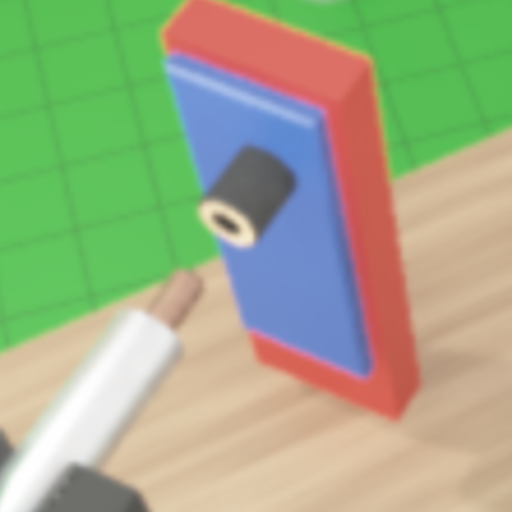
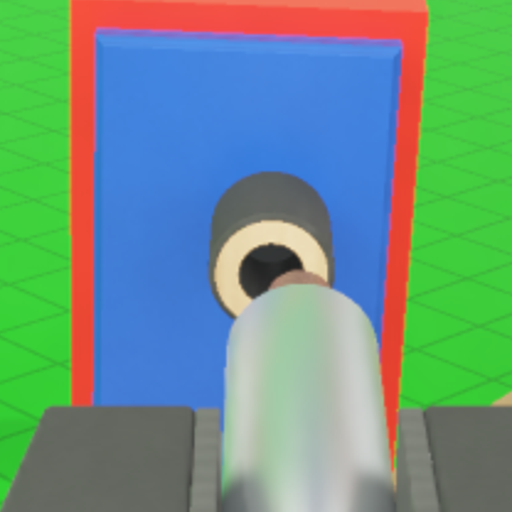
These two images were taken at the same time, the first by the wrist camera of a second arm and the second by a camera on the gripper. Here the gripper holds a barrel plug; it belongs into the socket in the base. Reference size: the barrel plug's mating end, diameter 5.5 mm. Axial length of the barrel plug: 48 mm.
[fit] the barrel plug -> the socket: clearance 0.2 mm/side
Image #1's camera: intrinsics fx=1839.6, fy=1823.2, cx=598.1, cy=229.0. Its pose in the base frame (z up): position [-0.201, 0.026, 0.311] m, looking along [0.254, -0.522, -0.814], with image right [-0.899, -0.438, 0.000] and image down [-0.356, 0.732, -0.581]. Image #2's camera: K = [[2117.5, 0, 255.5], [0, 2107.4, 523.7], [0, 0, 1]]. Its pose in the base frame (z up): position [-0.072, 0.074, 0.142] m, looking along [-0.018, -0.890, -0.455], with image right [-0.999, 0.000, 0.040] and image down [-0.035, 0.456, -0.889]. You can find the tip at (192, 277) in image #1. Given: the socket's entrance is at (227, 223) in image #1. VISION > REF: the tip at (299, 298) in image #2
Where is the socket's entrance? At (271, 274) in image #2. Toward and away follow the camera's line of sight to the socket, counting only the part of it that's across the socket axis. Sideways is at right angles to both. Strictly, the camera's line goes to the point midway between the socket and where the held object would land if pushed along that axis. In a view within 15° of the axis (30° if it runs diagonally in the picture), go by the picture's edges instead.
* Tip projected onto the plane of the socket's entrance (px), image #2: (297, 247)
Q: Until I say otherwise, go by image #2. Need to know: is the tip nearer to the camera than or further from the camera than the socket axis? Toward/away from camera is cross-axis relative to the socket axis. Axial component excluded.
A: Nearer
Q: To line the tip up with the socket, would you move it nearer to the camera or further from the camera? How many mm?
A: Further, 2.4 mm
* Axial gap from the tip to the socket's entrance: 12.1 mm
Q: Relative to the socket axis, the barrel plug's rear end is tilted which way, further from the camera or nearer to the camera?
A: Further
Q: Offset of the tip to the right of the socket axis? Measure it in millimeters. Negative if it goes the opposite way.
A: 2.3
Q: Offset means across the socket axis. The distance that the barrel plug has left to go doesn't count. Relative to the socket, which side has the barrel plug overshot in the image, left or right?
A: Right
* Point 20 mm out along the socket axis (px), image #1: (154, 320)
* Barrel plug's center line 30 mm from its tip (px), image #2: (306, 467)
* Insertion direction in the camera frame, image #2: [0.00, -0.46, 0.89]
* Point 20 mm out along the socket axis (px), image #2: (273, 364)
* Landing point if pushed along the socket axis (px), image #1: (235, 219)
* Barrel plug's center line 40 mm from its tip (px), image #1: (35, 493)
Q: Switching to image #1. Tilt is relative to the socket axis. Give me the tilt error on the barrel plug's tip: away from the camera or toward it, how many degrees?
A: Toward the camera, 2°
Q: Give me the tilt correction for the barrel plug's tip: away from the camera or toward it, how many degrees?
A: Away from the camera, 2°
